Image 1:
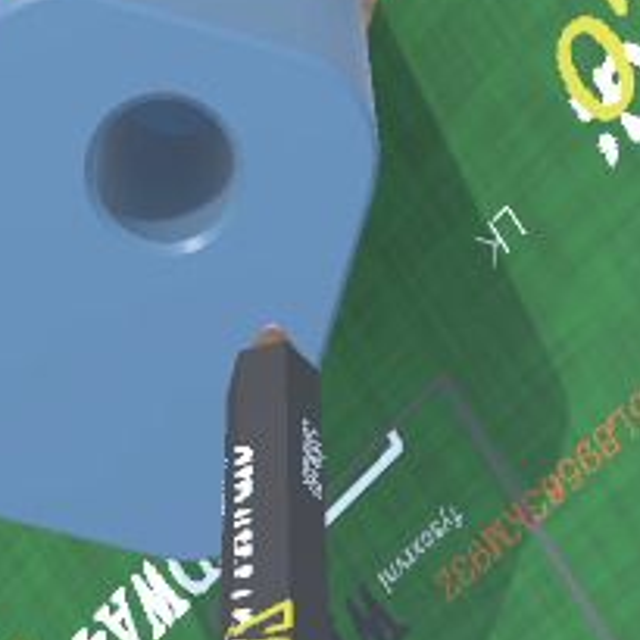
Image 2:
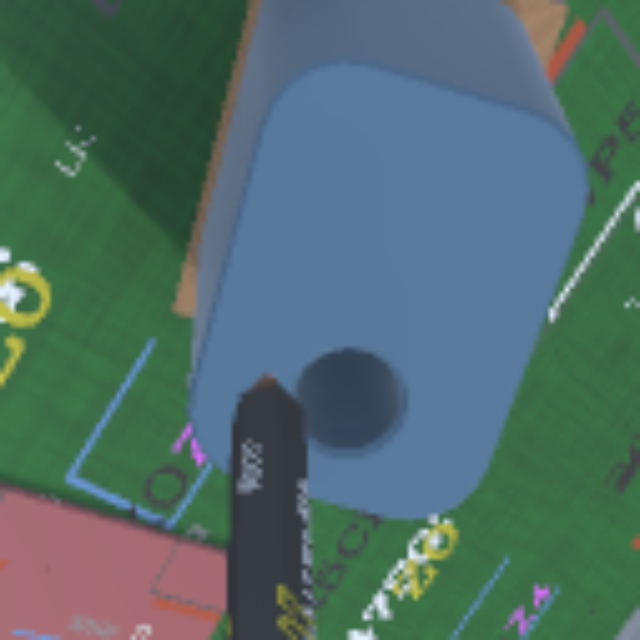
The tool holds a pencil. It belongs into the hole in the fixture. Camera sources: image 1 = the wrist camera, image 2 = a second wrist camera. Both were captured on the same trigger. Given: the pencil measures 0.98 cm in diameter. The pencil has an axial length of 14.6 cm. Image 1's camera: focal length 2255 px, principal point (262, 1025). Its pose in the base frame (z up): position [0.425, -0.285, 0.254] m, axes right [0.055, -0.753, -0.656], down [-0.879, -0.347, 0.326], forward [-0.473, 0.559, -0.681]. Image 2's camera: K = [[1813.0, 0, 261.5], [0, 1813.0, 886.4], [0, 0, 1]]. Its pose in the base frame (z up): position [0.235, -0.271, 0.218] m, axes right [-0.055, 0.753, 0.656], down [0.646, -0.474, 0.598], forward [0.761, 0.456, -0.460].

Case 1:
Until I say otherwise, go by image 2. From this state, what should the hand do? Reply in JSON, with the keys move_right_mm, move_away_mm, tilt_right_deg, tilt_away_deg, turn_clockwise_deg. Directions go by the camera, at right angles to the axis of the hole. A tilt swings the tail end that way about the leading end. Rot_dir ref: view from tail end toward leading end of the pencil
{"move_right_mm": 11.0, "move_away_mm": 11.5, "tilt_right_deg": 0, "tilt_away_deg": 0, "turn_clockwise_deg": 0}
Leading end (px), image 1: (272, 328)
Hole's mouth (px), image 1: (164, 175)
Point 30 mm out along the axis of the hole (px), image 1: (154, 280)
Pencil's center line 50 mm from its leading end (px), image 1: (273, 553)
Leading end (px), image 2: (267, 375)
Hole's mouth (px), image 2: (347, 403)
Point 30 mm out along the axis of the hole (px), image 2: (356, 496)
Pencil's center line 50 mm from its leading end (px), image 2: (269, 549)
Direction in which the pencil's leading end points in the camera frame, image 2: [0.00, -0.62, 0.79]
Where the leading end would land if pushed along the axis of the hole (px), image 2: (267, 331)
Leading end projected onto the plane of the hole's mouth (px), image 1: (272, 272)
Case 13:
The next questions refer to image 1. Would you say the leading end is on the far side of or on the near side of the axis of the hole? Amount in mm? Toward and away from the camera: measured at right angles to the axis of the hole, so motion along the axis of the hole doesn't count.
Far side, 10.1 mm
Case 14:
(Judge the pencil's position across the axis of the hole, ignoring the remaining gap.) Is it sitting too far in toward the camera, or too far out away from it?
Too far out away from it
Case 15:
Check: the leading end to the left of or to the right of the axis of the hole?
Right
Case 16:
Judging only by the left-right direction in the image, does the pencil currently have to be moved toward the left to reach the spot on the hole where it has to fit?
Yes
